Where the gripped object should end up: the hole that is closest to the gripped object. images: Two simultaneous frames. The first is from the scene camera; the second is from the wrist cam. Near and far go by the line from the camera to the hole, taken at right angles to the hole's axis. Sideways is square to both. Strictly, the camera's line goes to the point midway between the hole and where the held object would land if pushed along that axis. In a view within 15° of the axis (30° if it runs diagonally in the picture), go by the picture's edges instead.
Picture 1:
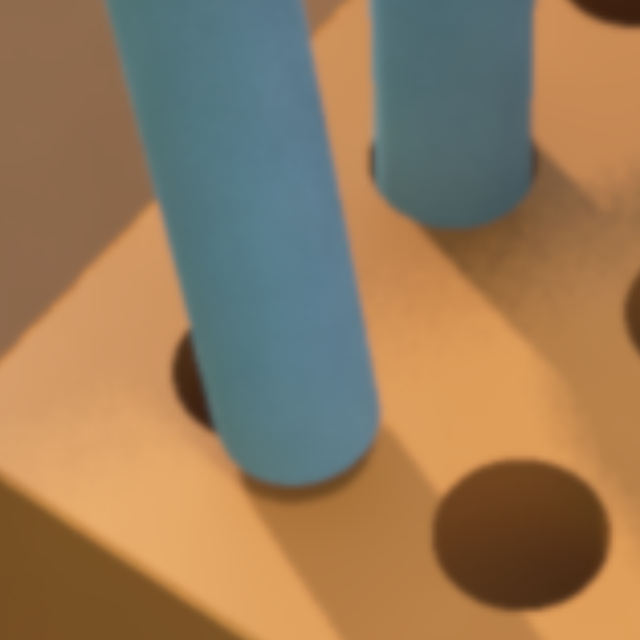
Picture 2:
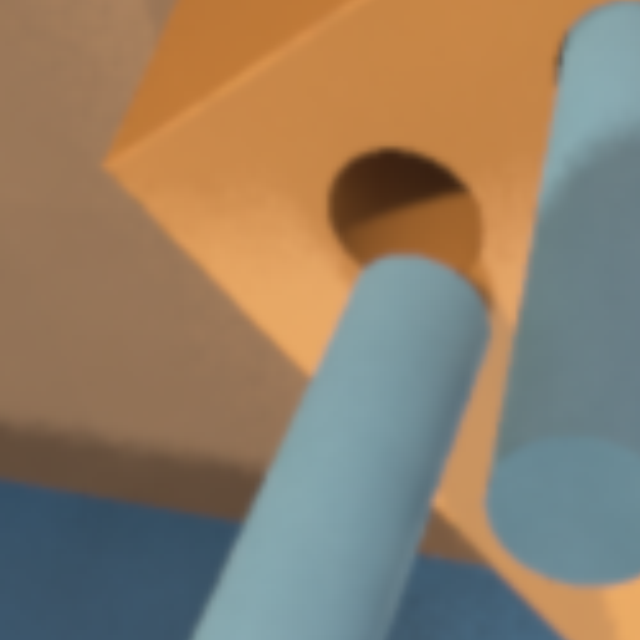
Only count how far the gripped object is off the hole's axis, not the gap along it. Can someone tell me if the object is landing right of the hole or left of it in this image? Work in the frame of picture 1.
It's landing right of it.

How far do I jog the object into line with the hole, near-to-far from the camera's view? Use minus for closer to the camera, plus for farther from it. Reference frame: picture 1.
+4.6 mm

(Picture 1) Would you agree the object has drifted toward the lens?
Yes

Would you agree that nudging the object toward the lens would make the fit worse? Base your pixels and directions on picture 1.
Yes

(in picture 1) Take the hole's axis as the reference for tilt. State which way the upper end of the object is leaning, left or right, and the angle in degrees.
Left, 5 degrees

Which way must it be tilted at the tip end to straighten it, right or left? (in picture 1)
left
